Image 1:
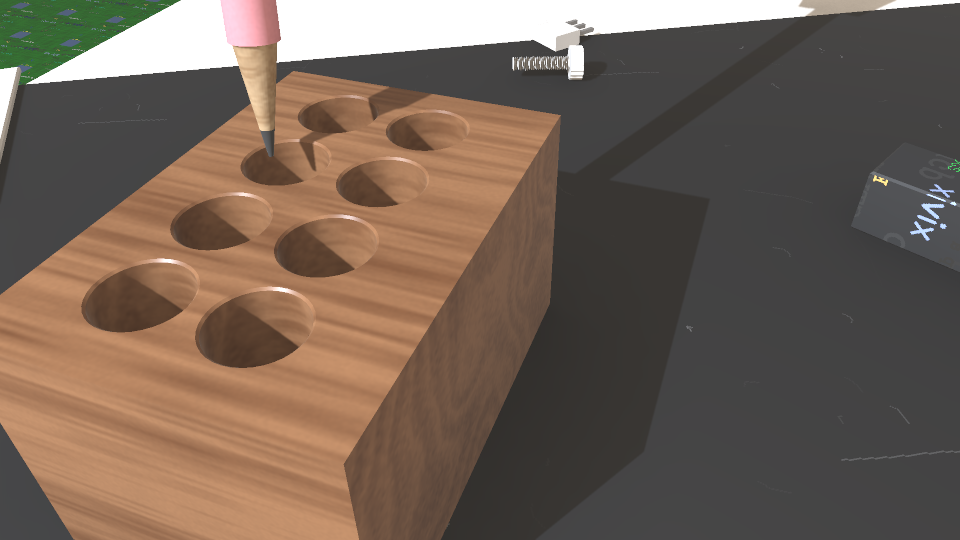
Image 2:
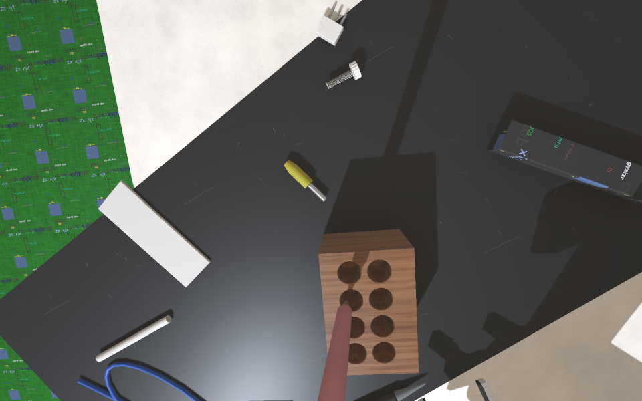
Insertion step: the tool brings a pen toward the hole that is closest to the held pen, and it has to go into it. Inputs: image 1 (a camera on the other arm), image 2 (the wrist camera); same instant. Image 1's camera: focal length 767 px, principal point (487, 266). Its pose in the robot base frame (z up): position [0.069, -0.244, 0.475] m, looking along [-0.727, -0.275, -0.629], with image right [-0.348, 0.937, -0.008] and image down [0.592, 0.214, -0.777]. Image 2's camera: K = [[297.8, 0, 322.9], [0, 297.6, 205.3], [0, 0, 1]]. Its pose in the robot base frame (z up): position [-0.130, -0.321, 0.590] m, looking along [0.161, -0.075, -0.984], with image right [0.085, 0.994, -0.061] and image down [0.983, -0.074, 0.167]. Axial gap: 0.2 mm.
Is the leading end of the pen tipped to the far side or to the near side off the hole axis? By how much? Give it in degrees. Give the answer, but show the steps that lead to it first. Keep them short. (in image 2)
If it were straight, the pen would be seen about 27° from end-on
It's seen about 18° from end-on
Its tail end leans 27 - 18 = 9° to the near side, so its leading end points to the far side
Answer: far side, 9°
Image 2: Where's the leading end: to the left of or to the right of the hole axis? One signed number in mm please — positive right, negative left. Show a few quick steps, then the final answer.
Leading end at (346, 300), hole at (351, 300)
Gap along the axis ≈ 0.2 mm
Pushed straight in, it lands at (346, 300)
Its miss has a component of 5.2 px left
Scale that way ≈ 1.48 px/mm
Offset = 5.2 / 1.48 = 3.5 mm
Answer: -3.5
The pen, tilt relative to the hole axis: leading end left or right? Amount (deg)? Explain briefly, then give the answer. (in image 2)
Leading end at (346, 300)
50 mm back along its center line: (341, 332)
If it were straight, that would be at (347, 347)
The difference has a component of 5.5 px left
At about 1.96 px/mm, that's 5.5 / 1.96 = 2.8 mm
Its tail end leans asin(2.8 / 50) = 3° that way, so its leading end points right
Answer: right, 3°
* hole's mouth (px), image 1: (286, 161)
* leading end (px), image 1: (271, 155)
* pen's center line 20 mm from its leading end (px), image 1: (255, 47)
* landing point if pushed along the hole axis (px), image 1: (271, 156)
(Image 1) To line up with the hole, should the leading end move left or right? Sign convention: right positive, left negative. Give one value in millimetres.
2.5
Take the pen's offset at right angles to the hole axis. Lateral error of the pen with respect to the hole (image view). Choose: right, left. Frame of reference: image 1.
Left
